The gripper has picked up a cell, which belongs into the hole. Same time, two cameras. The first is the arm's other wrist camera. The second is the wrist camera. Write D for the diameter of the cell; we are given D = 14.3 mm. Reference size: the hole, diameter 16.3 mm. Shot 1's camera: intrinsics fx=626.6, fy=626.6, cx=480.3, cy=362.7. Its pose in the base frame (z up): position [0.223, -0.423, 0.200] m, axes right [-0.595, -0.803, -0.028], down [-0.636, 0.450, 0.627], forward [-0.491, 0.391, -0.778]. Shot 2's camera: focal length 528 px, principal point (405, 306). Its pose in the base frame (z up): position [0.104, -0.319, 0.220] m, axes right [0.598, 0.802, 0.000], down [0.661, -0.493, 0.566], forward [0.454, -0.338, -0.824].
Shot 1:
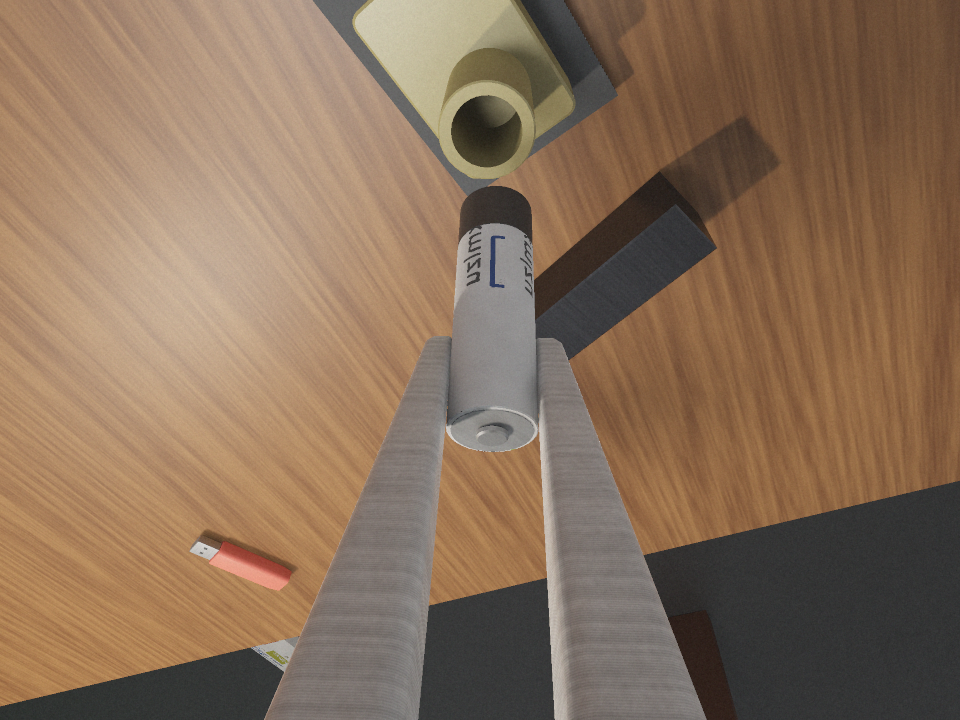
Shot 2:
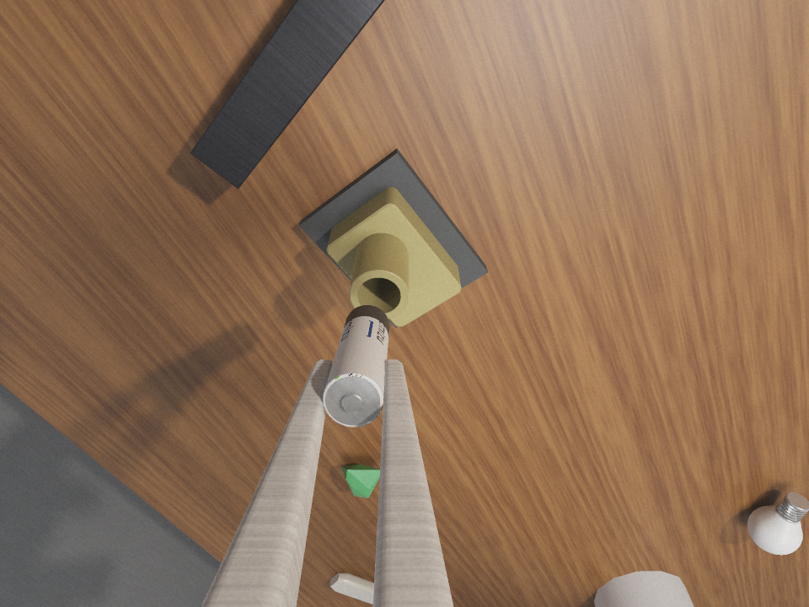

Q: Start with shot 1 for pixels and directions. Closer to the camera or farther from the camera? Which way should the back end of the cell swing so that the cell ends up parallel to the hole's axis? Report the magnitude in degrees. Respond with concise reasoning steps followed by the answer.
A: If it were straight, the cell would be seen about 25° from end-on
It's seen about 41° from end-on
Its back end leans 41 - 25 = 16° farther from the camera, so its tip points closer to the camera
Final answer: 16 degrees closer

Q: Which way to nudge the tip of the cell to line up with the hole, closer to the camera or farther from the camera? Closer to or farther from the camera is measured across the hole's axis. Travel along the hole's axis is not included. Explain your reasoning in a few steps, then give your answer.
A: Shot 1: tip at (495, 213), hole at (486, 132)
Shot 2: tip at (367, 325), hole at (379, 296)
Let g be the gap along the axis, d the offset away from shot 1's camera, and s the offset to the right in shot 1
s ≈ 2.6 mm
In shot 1 it looks 15.0 mm out along the axis: 0.32 g + 0.95 d - 0.03 s = 15.0
In shot 2 it looks 9.7 mm out along the axis: 0.55 g - 0.83 d + 0.05 s = 9.7
Solving: g = 27.4 mm, d = 6.6 mm
Final answer: closer

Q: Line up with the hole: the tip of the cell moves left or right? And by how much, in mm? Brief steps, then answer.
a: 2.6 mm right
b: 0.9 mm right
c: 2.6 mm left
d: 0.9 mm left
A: Tip at (495, 213), hole at (486, 132)
Gap along the axis ≈ 27.4 mm
Pushed straight in, it lands at (496, 161)
Its miss has a component of 11.4 px right
Scale that way ≈ 4.32 px/mm
Offset = 11.4 / 4.32 = 2.6 mm
Final answer: c
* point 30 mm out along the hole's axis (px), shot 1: (483, 186)
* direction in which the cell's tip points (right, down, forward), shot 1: [0.03, -0.81, 0.58]
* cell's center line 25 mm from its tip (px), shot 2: (361, 357)
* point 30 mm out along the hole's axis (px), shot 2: (375, 346)
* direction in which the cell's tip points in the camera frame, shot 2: [0.00, -0.32, 0.95]
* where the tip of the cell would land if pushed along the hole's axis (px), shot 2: (371, 280)
